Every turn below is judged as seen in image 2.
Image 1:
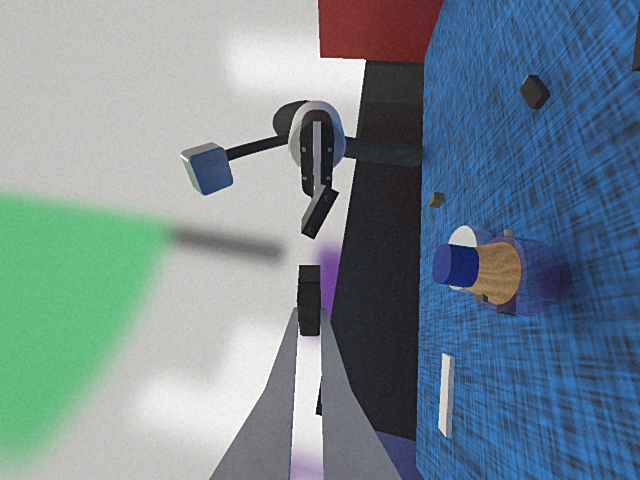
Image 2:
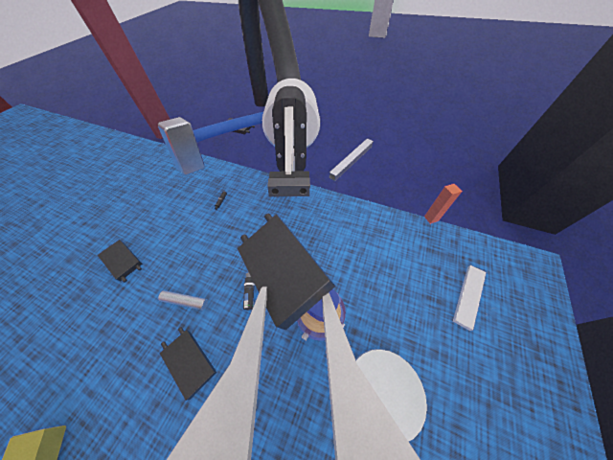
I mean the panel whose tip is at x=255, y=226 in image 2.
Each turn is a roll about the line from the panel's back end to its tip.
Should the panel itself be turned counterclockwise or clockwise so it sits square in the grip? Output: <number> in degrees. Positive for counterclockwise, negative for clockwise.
-29

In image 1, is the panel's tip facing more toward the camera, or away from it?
Toward
